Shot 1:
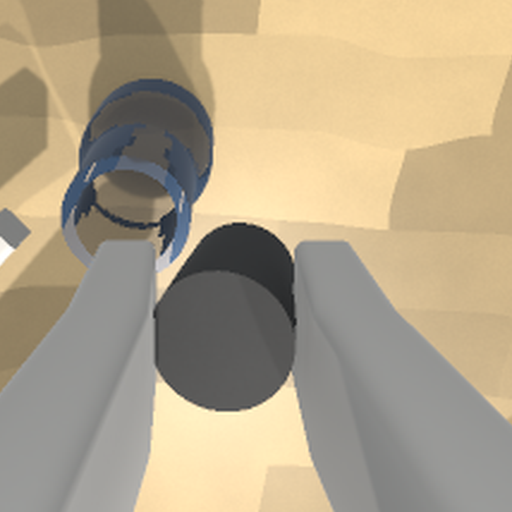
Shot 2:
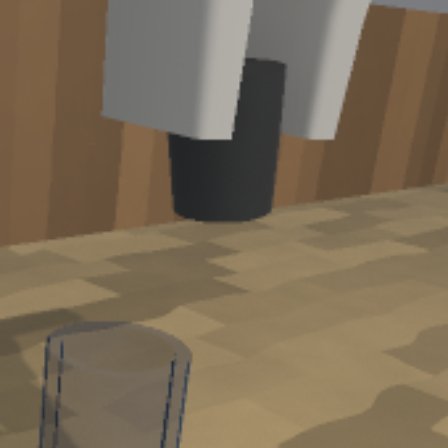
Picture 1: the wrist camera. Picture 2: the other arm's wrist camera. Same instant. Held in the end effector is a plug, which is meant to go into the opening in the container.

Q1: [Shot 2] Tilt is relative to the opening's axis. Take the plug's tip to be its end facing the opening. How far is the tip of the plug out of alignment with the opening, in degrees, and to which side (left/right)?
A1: 7 degrees, right
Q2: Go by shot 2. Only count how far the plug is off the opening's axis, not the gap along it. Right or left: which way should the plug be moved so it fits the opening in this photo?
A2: left
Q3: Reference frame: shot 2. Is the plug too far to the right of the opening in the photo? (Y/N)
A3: Y
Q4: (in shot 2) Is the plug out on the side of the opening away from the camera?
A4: Yes
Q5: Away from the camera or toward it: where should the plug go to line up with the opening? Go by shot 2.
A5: Toward it
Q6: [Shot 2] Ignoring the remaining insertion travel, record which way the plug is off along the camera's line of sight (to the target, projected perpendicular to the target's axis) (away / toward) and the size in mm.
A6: Away, 16.1 mm
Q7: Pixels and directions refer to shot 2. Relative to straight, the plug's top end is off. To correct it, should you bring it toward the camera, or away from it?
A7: away
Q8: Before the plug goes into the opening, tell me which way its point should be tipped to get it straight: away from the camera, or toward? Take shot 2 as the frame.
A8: Toward
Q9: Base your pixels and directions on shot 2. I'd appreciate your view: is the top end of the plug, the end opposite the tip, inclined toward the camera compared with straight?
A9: Yes
